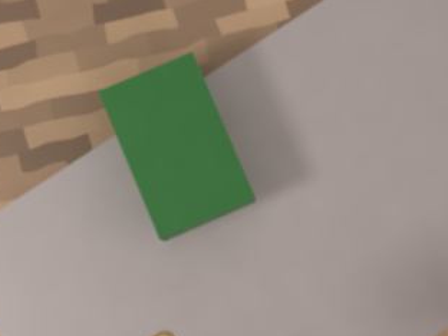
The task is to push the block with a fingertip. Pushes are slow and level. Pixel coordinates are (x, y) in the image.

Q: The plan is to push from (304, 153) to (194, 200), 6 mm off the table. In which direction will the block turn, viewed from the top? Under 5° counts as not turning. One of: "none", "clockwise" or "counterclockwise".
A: clockwise

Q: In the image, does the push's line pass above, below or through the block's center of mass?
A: Below it

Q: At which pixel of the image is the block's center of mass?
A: (178, 148)

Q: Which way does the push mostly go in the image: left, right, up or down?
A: left
